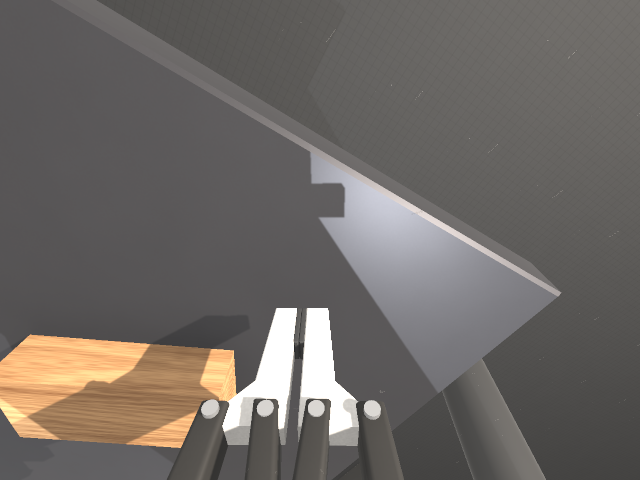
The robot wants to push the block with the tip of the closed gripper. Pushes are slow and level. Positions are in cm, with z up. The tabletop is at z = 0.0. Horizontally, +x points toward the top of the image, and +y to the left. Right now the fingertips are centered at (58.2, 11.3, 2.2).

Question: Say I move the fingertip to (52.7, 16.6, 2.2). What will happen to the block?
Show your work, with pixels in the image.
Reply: The push goes from (302, 316) to (197, 399).
In the image, it goes mostly left.
The center of mass is at (128, 393). Projected to the push's height, it's at (118, 409).
The push's line passes below the center of mass.
Pushing left, below the center of mass, turns it clockwise.
Answer: It slides, and turns clockwise by about 15° (seen from above).
